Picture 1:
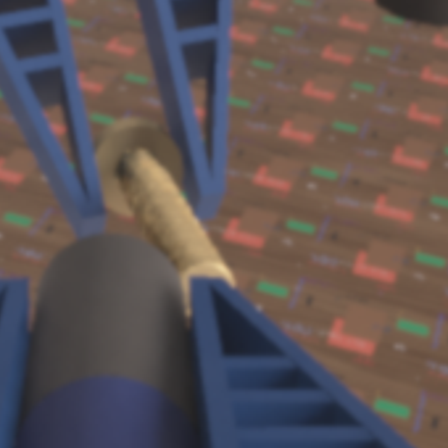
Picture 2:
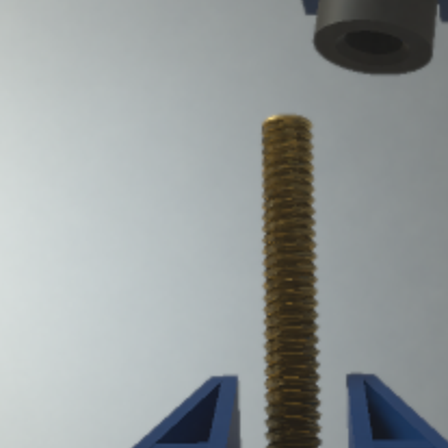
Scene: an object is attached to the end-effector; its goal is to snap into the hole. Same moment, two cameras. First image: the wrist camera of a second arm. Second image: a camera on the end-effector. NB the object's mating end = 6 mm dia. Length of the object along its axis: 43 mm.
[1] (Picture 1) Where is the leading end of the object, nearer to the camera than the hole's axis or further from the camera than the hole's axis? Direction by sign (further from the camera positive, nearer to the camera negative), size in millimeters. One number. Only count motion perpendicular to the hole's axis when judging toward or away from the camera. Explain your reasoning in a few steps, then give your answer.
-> Picture 1: leading end at (206, 292), hole at (110, 305)
Picture 2: leading end at (286, 123), hole at (372, 48)
Let g be the gap along the axis, d the offset away from picture 1's camera, and s the offset to the right in picture 1
s ≈ 8.9 mm
In picture 1 it looks 1.5 mm out along the axis: 0.4 g - 0.91 d + 0.08 s = 1.5
In picture 2 it looks 9.6 mm out along the axis: 0.89 g + 0.45 d + 0.05 s = 9.6
Solving: g = 8.8 mm, d = 3.0 mm
Answer: 3.0

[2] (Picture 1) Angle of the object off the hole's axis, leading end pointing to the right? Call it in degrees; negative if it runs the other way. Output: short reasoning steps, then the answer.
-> Leading end at (206, 292)
30 mm back along its center line: (149, 192)
If it were straight, that would be at (191, 188)
The difference has a component of 41.6 px to the left
At about 8.58 px/mm, that's 41.6 / 8.58 = 4.8 mm
Its rear end leans asin(4.8 / 30) = 9° that way, so its leading end points to the right
Answer: 9
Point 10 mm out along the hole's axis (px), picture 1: (111, 262)
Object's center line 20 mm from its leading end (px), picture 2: (290, 297)
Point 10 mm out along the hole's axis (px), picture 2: (362, 129)
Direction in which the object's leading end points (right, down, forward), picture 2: [0.00, -0.89, 0.47]
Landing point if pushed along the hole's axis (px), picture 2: (297, 54)
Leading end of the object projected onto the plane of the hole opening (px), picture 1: (211, 332)
